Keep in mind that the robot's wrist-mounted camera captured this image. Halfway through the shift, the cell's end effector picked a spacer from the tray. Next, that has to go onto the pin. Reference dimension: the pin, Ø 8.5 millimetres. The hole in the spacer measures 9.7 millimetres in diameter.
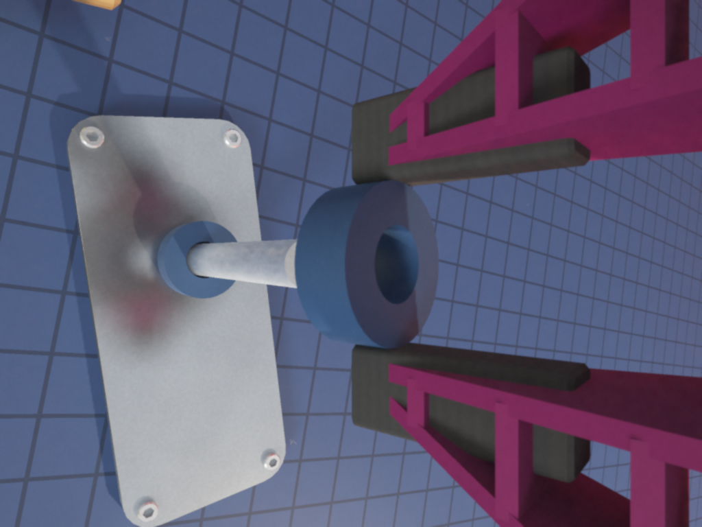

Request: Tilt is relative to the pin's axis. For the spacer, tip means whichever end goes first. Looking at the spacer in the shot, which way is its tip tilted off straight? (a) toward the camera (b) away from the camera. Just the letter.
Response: a

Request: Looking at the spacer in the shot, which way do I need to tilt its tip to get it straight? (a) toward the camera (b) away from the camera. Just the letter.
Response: b

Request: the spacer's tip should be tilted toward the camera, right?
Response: no

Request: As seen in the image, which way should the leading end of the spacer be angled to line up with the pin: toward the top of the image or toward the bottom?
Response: top

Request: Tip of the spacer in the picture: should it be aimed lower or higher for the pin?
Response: higher

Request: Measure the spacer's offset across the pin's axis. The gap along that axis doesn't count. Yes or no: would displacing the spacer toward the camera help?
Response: No

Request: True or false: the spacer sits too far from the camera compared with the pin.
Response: False
